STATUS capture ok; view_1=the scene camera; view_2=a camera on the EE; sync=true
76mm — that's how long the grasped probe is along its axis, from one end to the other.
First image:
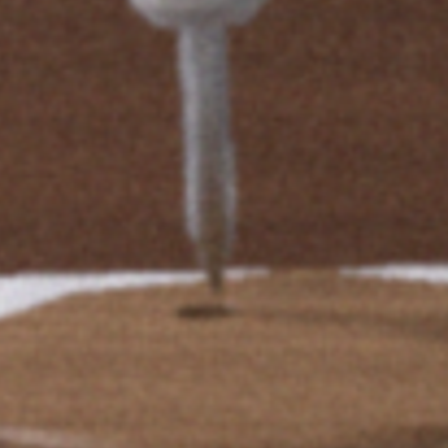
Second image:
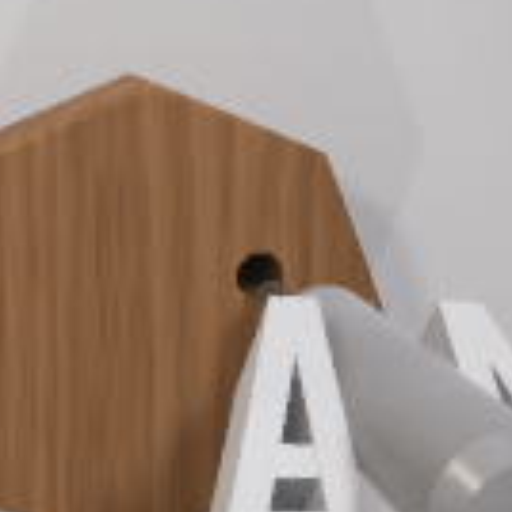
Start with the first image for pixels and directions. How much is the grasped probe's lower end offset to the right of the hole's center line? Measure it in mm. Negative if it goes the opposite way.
+0.6
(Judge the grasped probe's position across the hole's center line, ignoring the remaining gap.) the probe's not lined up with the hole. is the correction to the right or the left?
to the left
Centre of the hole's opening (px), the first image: [209, 310]
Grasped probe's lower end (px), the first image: [215, 294]
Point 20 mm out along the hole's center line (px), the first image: [198, 95]
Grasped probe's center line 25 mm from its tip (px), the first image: [201, 24]
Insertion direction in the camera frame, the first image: [0.05, 0.98, 0.17]
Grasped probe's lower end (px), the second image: [259, 286]
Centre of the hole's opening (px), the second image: [260, 277]
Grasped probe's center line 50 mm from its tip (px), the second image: [396, 409]
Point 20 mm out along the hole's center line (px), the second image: [304, 315]
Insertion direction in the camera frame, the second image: [-0.01, -0.25, 0.97]
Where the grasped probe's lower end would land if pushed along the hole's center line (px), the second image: [255, 283]
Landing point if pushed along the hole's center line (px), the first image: [216, 311]
